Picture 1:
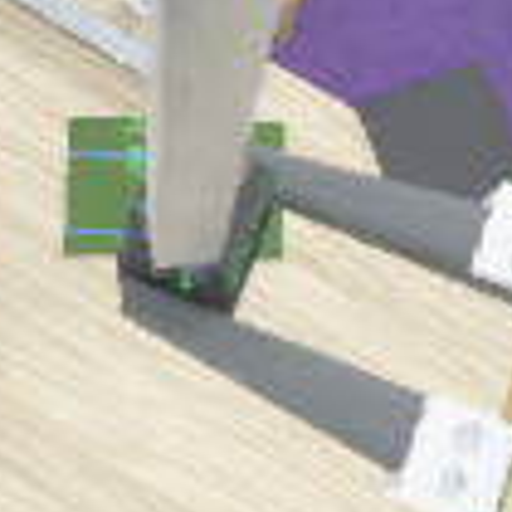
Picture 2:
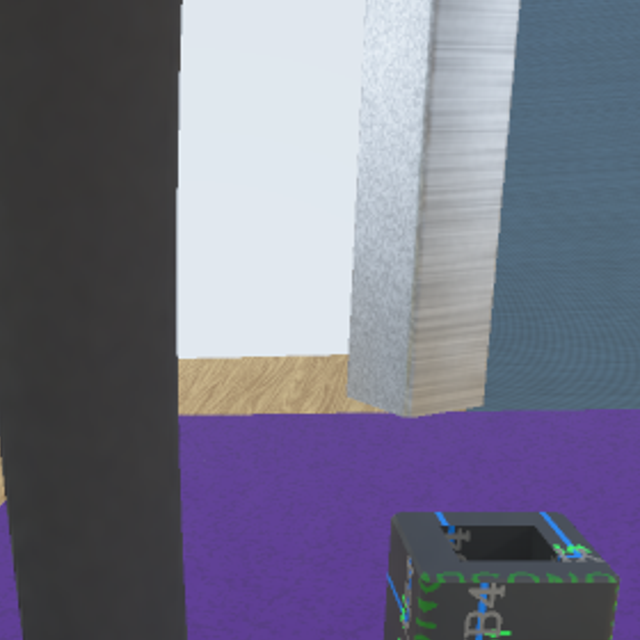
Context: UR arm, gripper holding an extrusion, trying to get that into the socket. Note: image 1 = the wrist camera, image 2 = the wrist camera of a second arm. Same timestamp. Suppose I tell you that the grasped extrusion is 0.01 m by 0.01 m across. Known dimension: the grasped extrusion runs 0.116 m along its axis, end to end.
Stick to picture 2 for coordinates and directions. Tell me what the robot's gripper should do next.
Turn the extrusion 29° clockwise, as seen from its rear end. Move the extrusion 9.7 mm right and 2.8 mm farther from the camera. Then push it straight in.
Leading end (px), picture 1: (183, 232)
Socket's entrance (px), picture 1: (200, 200)
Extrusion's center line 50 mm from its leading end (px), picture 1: (197, 117)
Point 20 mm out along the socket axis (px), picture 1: (206, 162)
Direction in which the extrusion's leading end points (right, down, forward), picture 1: [-0.07, 0.29, 0.95]
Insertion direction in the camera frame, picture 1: [-0.07, 0.29, 0.95]
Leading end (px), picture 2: (413, 400)
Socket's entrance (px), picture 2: (498, 542)
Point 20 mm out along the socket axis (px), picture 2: (517, 354)
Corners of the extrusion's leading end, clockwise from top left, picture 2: (343, 395), (420, 384), (486, 405), (406, 418)
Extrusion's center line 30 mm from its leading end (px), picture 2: (436, 79)
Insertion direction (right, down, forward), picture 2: [0.00, 0.94, 0.35]
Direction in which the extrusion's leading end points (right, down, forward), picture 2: [0.00, 0.94, 0.35]
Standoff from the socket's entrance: 15.4 mm
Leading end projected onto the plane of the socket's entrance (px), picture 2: (403, 544)
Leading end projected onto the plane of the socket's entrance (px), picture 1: (180, 257)

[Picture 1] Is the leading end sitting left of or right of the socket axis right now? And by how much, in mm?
Left, 2.0 mm

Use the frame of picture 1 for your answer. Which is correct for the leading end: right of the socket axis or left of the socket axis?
Left
